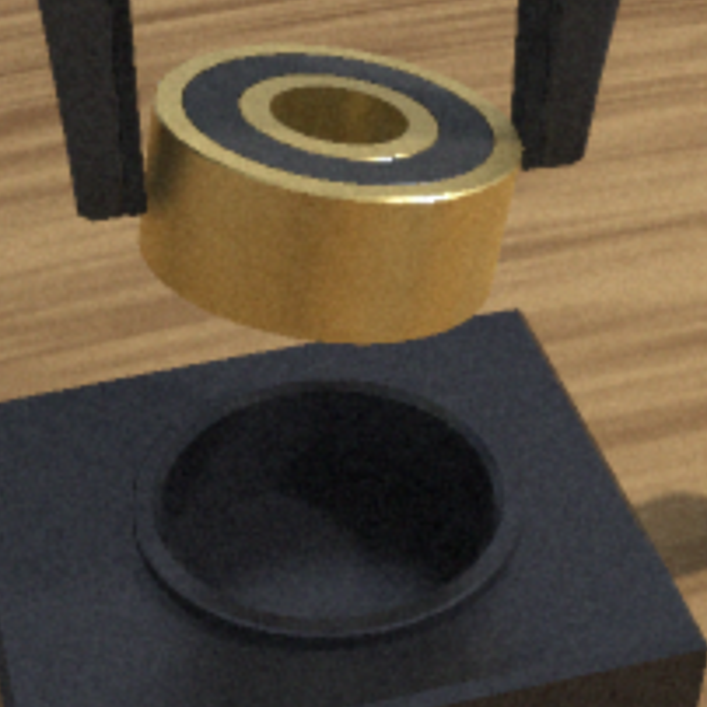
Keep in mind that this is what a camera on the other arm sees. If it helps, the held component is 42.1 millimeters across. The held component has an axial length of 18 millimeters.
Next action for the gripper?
Tilt the held component's rear end 9° to the left and 7° nearer to the camera, pivoting on its leading end. Shift the held component 0.8 mm to the right and 7.9 mm nearer to the camera. Then guide it straight in.
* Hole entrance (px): [327, 490]
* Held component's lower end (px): [316, 250]
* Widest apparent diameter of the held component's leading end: 356 px
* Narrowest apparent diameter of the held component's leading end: 165 px
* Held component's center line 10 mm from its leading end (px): [329, 175]
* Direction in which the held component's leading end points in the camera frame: [-0.17, 0.72, 0.67]
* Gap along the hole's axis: 31.4 mm
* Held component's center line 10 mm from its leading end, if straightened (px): [315, 179]
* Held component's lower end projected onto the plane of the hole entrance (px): [320, 449]
